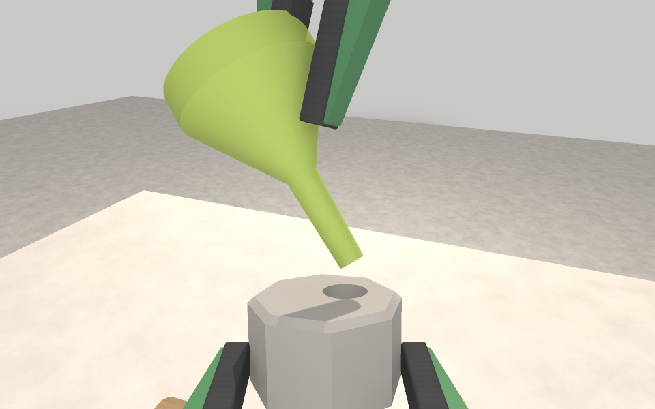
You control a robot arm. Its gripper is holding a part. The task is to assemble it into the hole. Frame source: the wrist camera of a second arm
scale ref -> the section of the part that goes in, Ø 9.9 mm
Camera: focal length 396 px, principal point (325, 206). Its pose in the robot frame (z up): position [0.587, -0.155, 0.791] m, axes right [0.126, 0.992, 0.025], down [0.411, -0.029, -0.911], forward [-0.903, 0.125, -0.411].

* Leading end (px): (351, 261)
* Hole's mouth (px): (345, 290)
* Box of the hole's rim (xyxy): [322, 284, 367, 298]
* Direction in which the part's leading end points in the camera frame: [0.50, 0.86, -0.08]
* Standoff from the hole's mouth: 10 mm
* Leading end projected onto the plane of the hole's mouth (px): (352, 295)
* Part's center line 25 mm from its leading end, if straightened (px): (351, 176)
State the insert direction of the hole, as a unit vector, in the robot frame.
[0.31, 0.00, -0.95]
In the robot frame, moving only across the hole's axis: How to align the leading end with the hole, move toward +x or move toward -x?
-x
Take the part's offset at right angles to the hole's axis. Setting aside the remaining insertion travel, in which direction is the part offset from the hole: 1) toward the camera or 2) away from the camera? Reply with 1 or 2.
1
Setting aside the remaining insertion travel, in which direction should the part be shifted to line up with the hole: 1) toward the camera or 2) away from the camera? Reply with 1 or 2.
2
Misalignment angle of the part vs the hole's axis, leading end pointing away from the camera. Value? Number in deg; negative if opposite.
-9.9
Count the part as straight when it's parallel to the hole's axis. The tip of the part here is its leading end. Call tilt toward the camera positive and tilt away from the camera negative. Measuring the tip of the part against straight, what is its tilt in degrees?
+9.9°
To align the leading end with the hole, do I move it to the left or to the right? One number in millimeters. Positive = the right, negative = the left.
-2
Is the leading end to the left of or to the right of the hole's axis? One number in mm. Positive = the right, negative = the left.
2
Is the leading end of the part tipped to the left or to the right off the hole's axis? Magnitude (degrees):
Right, 30.0°
